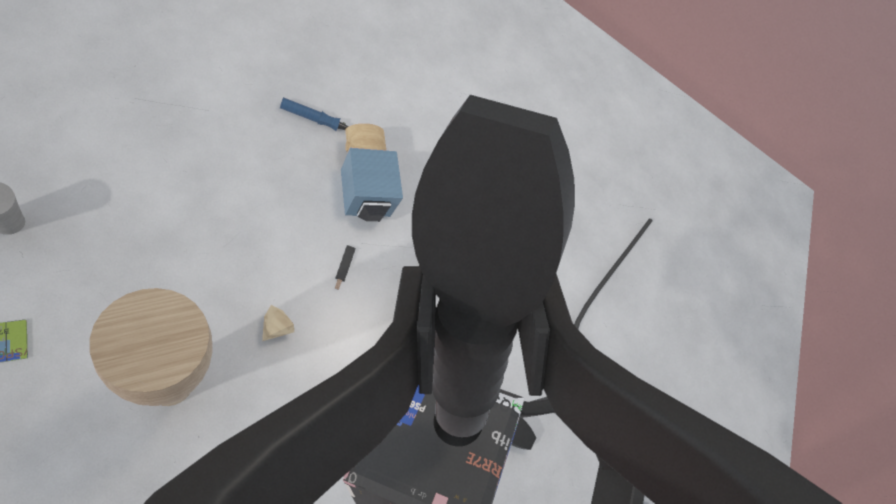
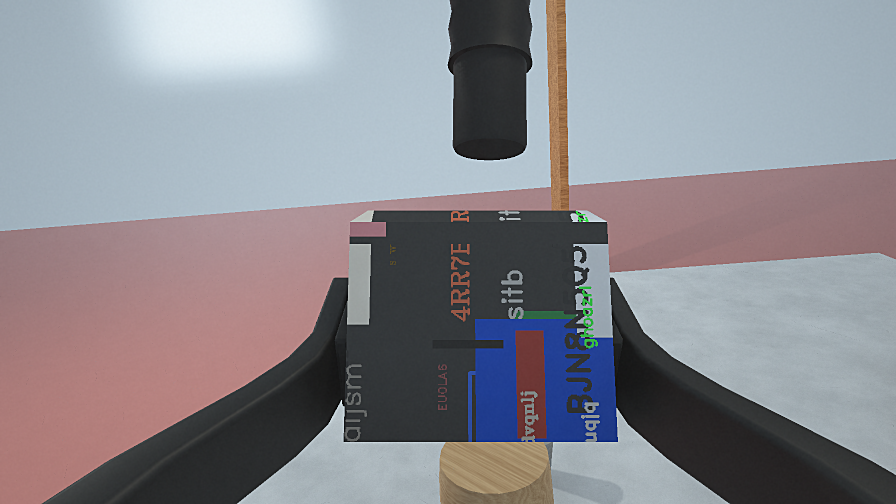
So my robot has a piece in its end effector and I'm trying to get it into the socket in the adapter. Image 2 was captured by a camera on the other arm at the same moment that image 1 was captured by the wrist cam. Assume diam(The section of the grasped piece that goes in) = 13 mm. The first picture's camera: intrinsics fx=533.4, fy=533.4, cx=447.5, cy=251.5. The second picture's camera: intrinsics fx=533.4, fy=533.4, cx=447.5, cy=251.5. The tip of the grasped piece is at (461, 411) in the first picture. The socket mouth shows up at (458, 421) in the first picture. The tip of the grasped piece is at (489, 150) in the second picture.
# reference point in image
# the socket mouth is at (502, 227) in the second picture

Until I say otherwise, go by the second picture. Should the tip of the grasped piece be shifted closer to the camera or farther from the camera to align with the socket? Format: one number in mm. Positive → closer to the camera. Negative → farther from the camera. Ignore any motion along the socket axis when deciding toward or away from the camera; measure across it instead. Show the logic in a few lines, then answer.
The second picture: tip at (489, 150), socket at (502, 227)
The first picture: tip at (461, 411), socket at (458, 421)
Let g be the gap along the axis, d the offset away from the second picture's camera, and s the offset to the right in the second picture
s ≈ -2.1 mm
In the second picture it looks 13.6 mm out along the axis: 0.98 g - 0.21 d = 13.6
In the first picture it looks 0.7 mm across the axis (right is positive): -0.91 d + 0.41 s = 0.7
Solving: g = 13.5 mm, d = -1.7 mm
So: -1.7

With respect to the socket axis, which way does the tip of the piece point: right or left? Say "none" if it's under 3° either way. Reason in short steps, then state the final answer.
Tip at (489, 150)
20 mm back along its center line: (489, 42)
If it were straight, that would be at (488, 44)
The difference has a component of 1.8 px right
At about 5.55 px/mm, that's 1.8 / 5.55 = 0.3 mm
Its rear end leans asin(0.3 / 20) = 1° that way, so its tip points left
So: none

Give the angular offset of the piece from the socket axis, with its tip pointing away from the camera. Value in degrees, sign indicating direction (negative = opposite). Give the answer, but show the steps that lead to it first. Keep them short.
Tip at (489, 150)
20 mm back along its center line: (489, 42)
If it were straight, that would be at (488, 44)
The difference has a component of 2.2 px closer to the camera
At about 3.01 px/mm, that's 2.2 / 3.01 = 0.7 mm
Its rear end leans asin(0.7 / 20) = 2° that way, so its tip points farther from the camera
So: 2
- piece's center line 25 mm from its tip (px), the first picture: (469, 364)
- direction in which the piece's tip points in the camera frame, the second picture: [-0.01, 0.99, -0.12]
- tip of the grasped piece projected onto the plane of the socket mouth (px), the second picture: (490, 225)
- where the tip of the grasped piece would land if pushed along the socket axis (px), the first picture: (460, 431)

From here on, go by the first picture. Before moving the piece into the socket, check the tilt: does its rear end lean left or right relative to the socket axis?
right

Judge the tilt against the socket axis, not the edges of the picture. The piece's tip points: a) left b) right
a

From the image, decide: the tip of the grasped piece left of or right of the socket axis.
right

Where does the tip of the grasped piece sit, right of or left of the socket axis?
right
